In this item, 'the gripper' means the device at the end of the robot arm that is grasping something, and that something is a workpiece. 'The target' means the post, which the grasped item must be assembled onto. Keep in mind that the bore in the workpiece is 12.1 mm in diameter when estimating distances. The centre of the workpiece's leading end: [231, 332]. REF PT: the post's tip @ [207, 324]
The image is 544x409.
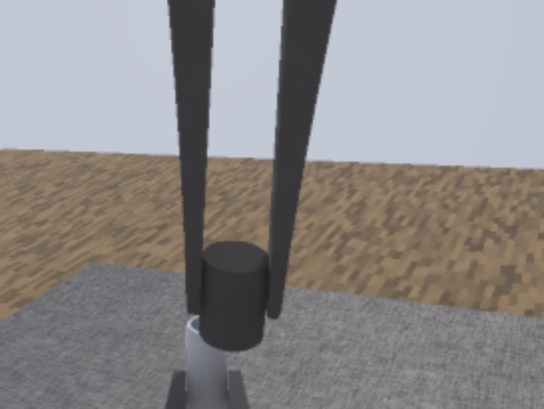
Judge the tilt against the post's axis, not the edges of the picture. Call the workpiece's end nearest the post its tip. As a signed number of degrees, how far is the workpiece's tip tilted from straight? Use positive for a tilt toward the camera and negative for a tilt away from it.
-6°
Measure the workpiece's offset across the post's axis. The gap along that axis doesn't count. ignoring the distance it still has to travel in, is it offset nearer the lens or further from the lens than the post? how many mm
nearer the lens, 6 mm
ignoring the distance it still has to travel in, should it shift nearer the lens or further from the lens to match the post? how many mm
further from the lens, 6 mm
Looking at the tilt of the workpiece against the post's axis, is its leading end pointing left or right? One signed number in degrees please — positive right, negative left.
-3
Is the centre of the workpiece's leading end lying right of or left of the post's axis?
Right
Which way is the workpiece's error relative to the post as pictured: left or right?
Right
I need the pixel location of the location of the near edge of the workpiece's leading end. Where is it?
[231, 352]
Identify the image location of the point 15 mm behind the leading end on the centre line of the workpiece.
[234, 274]
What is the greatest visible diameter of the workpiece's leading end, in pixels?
65 px
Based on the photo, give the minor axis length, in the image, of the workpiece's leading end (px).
38 px
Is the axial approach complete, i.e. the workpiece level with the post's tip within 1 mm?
Yes
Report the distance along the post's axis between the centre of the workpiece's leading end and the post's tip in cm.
0.1 cm
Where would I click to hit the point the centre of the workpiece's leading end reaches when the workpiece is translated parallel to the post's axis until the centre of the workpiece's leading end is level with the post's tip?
[231, 336]
